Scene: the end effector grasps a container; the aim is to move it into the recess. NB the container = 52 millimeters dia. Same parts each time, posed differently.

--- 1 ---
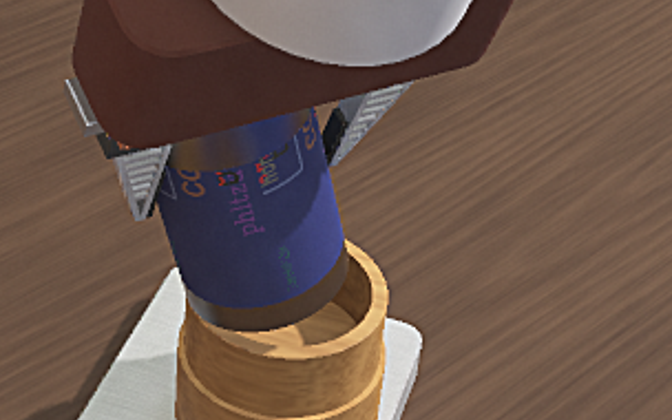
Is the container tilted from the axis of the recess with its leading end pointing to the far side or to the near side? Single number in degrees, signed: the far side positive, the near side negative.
+3.3
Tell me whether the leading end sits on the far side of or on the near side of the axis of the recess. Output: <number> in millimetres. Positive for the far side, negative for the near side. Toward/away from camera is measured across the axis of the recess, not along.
-4.8
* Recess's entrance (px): (287, 286)
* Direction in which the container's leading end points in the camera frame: [0.20, 0.79, 0.58]
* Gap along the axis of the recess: 7.9 mm

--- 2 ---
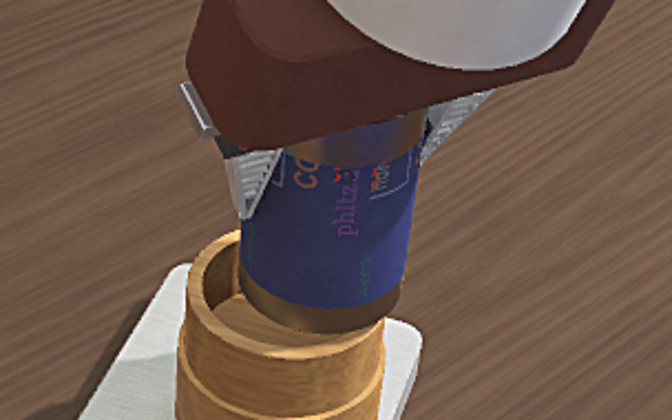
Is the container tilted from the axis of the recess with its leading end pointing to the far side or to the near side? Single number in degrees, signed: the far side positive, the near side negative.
0.0
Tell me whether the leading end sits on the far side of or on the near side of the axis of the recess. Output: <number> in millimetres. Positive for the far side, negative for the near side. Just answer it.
+0.9
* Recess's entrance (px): (287, 286)
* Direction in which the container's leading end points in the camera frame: [-0.06, 0.83, 0.55]
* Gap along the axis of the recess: 2.6 mm

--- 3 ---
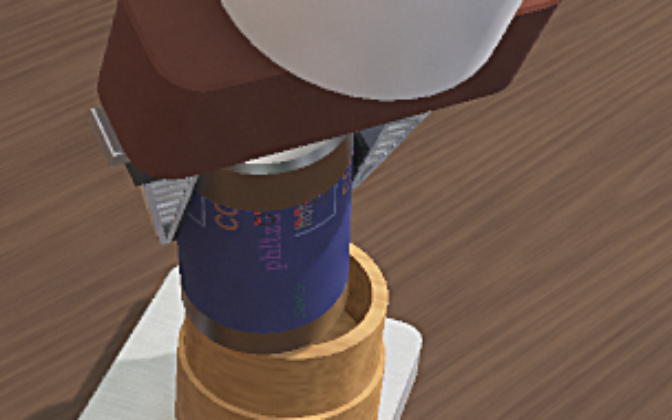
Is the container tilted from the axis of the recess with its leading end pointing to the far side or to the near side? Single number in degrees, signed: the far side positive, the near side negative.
+9.3
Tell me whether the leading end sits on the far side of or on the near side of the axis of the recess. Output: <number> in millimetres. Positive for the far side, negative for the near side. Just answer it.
-7.9
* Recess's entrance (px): (287, 286)
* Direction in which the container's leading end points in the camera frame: [0.01, 0.74, 0.68]
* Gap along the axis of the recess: 4.3 mm

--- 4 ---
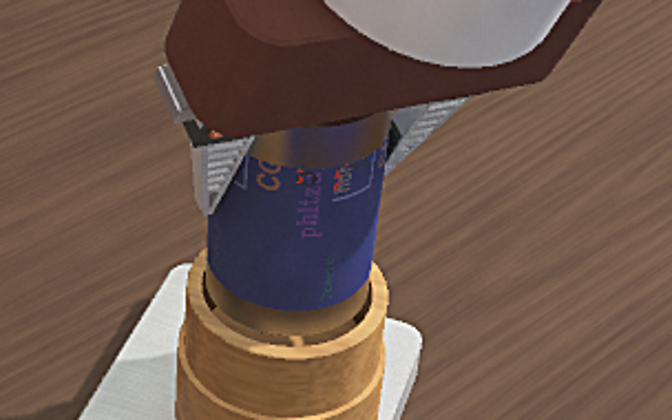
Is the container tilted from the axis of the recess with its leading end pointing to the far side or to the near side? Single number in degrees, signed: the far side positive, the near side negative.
-0.3
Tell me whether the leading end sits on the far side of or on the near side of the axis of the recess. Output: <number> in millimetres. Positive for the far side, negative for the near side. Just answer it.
+0.8
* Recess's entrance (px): (287, 286)
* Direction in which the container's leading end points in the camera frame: [-0.06, 0.83, 0.55]
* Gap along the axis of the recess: 0.3 mm

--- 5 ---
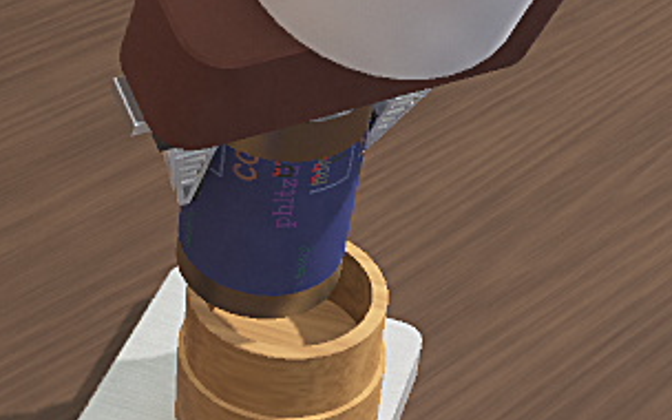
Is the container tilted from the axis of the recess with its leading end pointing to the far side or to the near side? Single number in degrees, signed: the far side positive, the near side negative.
+4.4
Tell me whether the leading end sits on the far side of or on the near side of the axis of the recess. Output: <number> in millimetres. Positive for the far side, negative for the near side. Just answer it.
+0.2
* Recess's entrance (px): (287, 286)
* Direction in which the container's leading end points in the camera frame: [-0.11, 0.78, 0.62]
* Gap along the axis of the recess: 9.0 mm

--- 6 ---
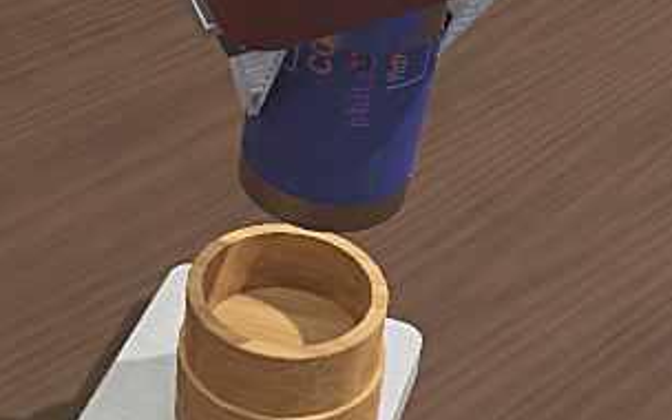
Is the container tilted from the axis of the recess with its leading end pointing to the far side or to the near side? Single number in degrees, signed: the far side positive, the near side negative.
+0.6
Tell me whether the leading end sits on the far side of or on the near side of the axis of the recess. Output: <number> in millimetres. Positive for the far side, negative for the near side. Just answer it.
+3.5
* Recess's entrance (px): (287, 286)
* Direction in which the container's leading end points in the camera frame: [-0.12, 0.82, 0.56]
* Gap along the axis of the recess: 40.1 mm

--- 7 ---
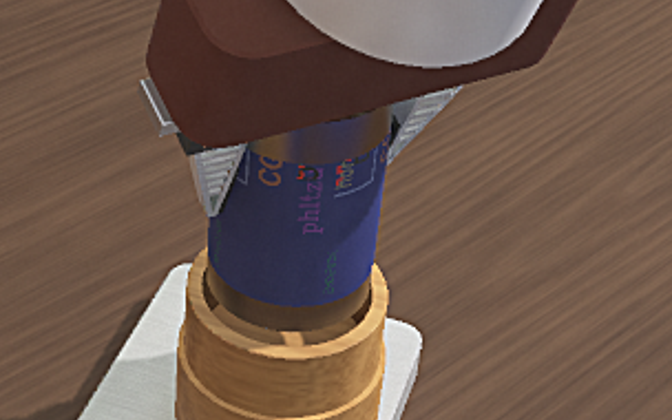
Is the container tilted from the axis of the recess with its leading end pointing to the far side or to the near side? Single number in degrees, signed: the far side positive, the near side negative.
0.0
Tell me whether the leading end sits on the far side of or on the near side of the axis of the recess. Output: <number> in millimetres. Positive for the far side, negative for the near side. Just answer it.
0.0
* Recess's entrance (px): (287, 286)
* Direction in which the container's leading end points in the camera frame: [-0.06, 0.83, 0.55]
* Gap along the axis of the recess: 2.9 mm

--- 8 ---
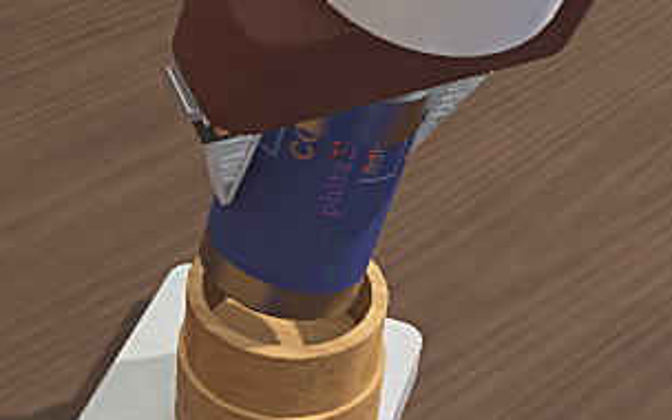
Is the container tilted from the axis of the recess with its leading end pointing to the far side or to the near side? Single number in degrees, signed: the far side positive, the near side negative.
-6.3
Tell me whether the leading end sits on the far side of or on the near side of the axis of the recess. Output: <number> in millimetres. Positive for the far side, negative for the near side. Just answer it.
-1.0
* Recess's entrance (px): (287, 286)
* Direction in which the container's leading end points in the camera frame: [-0.26, 0.85, 0.45]
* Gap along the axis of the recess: 6.5 mm
